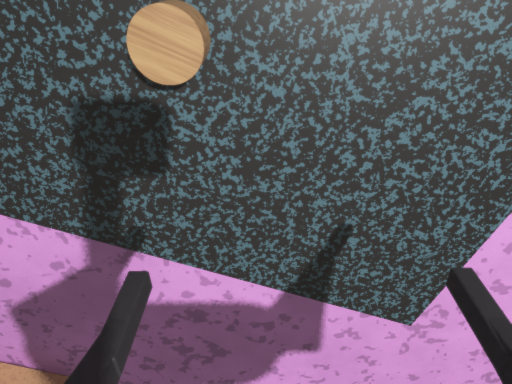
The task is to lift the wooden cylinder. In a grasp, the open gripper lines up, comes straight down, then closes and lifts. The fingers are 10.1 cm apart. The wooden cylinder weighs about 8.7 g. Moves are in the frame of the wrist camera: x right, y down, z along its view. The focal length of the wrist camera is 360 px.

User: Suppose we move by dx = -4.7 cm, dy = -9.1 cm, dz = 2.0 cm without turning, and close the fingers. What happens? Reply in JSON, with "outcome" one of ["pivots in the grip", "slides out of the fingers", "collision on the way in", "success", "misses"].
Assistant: {"outcome": "success"}

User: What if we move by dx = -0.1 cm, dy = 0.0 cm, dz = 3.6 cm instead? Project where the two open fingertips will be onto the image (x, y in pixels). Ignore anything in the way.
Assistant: (173, 259) and (402, 257)

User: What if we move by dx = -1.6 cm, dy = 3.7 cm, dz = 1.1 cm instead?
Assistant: (118, 370) and (388, 370)
